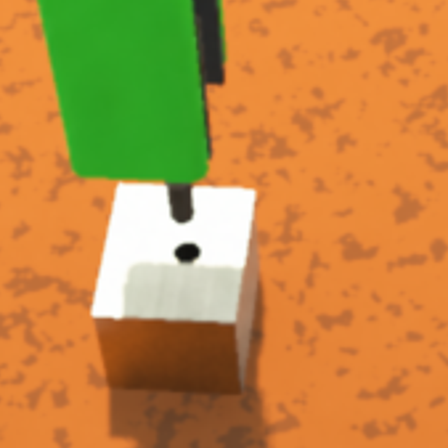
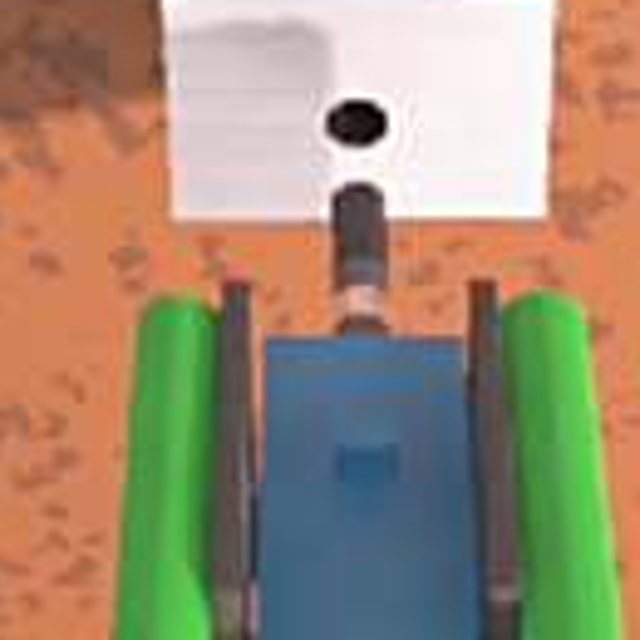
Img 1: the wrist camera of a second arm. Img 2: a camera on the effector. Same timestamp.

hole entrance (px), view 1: (187,252)
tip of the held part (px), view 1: (182,216)
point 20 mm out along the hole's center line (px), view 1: (173,146)
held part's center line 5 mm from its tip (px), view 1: (179,189)
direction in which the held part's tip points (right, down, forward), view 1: [0.04, 0.52, 0.85]
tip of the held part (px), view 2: (358,200)
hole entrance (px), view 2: (357,124)
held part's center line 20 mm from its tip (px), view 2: (363,445)
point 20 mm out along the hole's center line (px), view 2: (361,351)
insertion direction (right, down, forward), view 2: [-0.01, -0.51, 0.86]
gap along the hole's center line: 7.2 mm
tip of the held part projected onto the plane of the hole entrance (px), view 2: (357,124)
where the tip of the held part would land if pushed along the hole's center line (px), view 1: (187,252)
